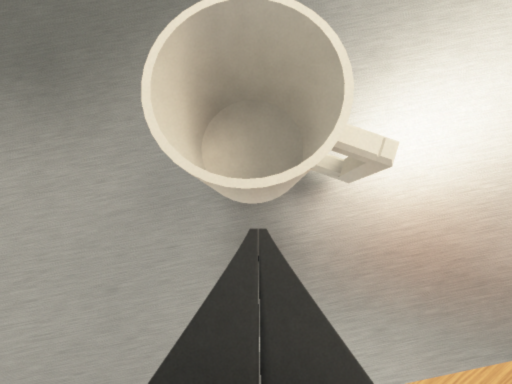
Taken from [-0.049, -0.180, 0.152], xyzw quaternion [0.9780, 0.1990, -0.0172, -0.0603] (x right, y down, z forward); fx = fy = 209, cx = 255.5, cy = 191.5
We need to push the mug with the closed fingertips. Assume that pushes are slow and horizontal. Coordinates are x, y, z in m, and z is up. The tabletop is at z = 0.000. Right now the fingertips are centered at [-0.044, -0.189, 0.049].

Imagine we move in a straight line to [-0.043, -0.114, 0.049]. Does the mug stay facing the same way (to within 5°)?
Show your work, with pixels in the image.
The push goes from [258, 239] to [316, 105].
In the image, it goes mostly up.
The center of mass is at [260, 135]. Projected to the push's height, it's at [260, 122].
The push's line passes right of the center of mass.
Pushing up, right of the center of mass, turns it counterclockwise.
Answer: No

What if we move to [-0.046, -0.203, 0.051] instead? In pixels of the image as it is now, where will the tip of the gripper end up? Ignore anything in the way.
[243, 266]
